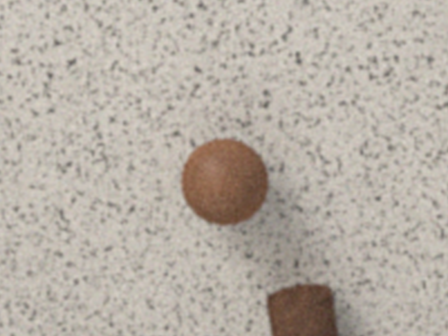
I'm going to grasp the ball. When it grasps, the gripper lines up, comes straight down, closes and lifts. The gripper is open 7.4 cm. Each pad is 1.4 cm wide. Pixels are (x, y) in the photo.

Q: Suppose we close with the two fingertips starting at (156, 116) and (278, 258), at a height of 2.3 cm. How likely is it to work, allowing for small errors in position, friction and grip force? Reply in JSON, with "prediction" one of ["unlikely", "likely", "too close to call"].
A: {"prediction": "too close to call"}
